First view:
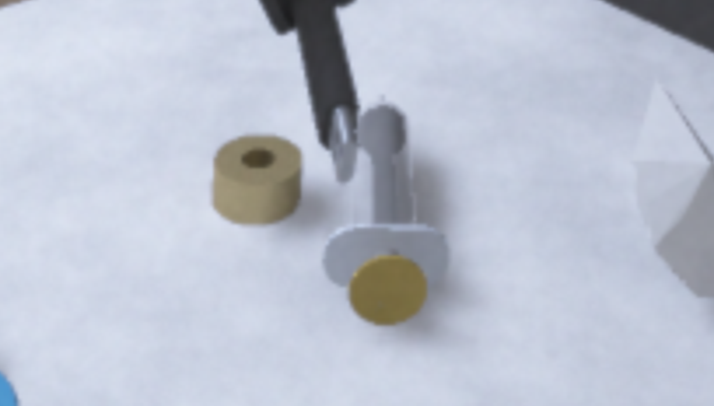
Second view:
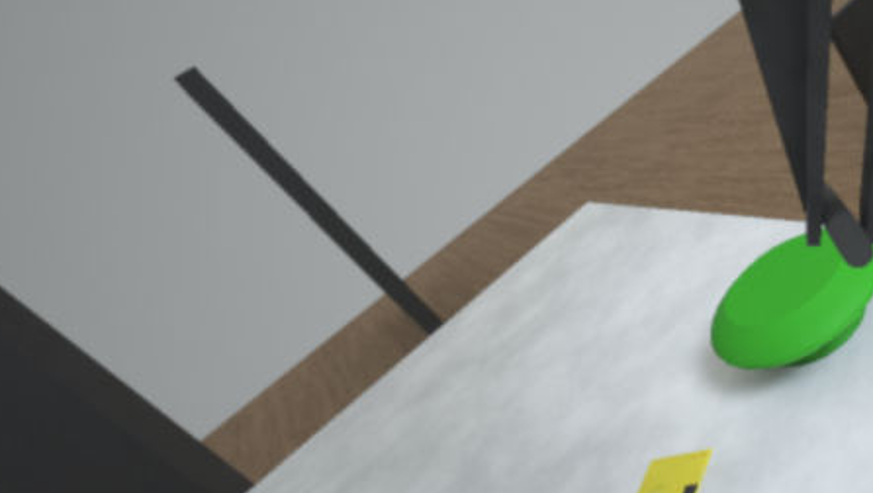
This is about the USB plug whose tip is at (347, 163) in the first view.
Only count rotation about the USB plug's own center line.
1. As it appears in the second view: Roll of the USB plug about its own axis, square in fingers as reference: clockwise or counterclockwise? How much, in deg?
30.5 degrees counterclockwise
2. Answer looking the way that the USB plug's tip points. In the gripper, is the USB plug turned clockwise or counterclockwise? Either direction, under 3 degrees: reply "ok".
counterclockwise
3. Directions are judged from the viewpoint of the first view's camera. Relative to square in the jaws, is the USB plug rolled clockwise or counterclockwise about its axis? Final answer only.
clockwise
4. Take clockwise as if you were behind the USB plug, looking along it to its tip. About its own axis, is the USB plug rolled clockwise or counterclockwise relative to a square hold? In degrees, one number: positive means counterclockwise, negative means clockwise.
+30.5
